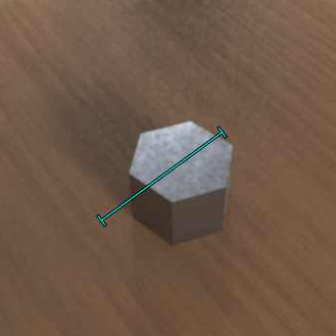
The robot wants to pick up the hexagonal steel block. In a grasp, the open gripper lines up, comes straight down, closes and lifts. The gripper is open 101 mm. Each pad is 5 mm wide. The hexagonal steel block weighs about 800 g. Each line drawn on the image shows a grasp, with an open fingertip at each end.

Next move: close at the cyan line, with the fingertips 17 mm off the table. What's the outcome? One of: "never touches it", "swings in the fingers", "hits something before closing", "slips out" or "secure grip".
secure grip
